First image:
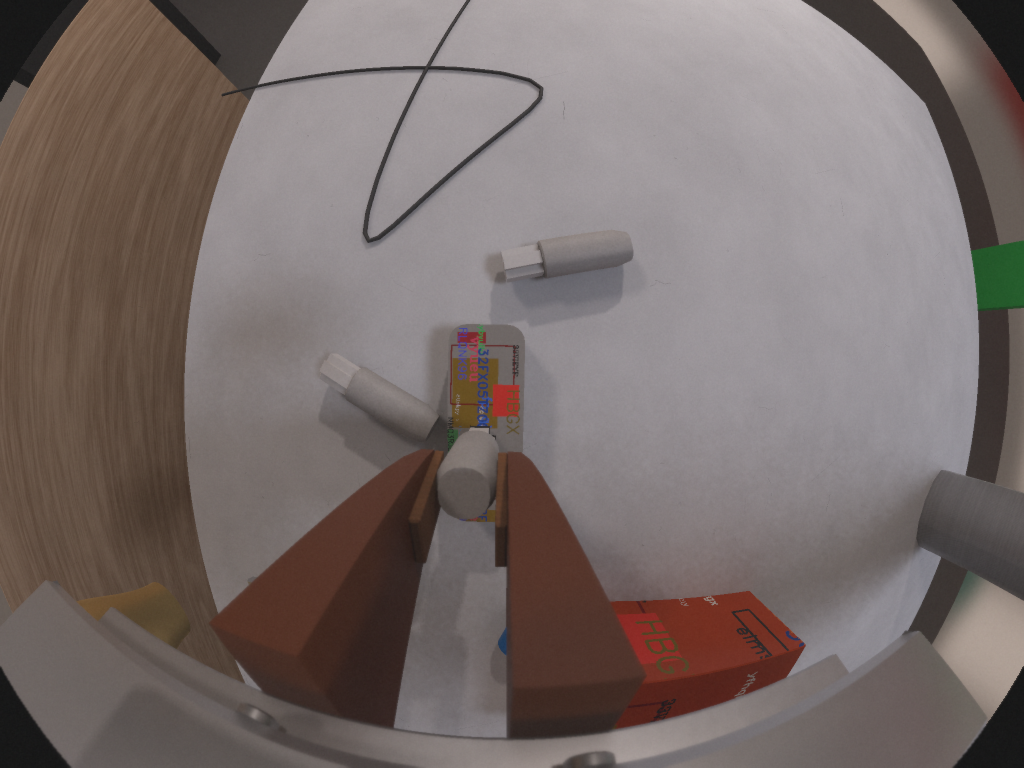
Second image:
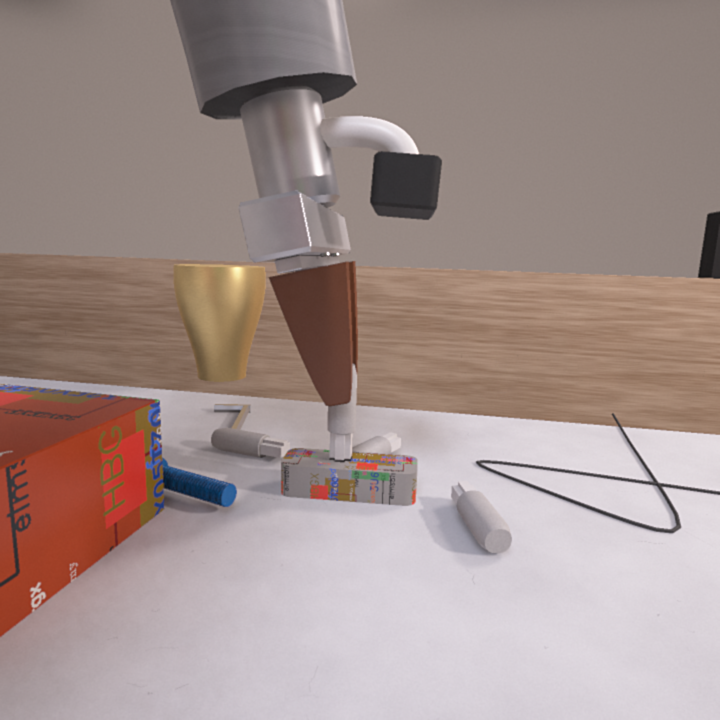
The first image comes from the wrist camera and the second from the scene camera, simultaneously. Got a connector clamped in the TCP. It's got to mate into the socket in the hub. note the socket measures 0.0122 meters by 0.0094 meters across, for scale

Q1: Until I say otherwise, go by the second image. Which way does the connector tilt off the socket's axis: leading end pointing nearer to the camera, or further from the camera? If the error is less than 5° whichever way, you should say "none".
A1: none
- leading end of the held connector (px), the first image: (479, 443)
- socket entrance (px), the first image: (479, 442)
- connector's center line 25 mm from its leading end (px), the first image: (473, 461)
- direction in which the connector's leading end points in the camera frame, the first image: [-0.02, -0.05, 1.00]
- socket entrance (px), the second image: (340, 458)
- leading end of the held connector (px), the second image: (340, 456)
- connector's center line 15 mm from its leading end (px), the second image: (341, 430)
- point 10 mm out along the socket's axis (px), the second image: (341, 441)
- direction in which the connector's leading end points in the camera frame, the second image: [-0.03, 0.98, 0.19]
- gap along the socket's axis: 1.1 mm
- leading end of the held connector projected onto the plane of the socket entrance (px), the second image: (340, 458)
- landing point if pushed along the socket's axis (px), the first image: (479, 442)
